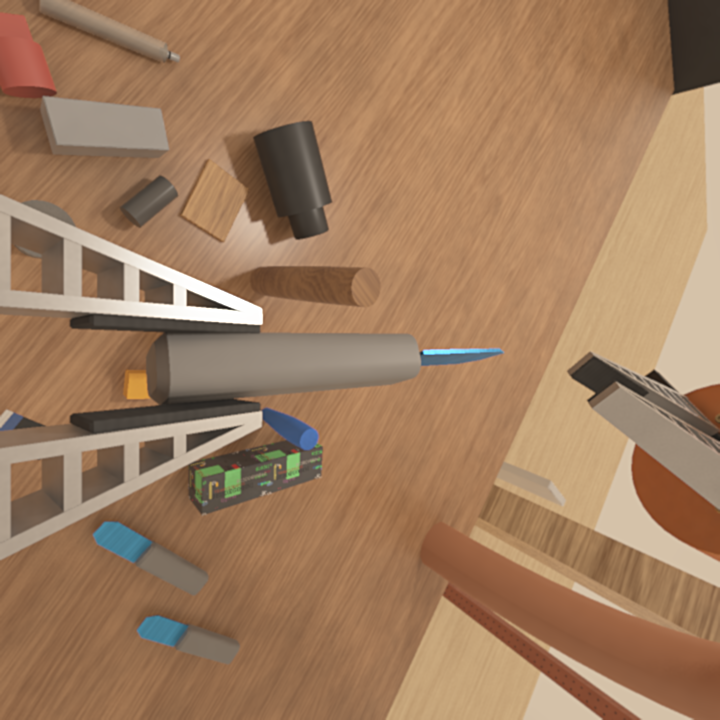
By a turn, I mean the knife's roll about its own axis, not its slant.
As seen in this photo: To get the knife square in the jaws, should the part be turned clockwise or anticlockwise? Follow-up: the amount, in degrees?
Clockwise, 14°
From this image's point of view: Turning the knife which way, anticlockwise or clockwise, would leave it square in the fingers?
Clockwise
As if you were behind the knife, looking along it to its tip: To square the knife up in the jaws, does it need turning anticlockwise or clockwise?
Clockwise
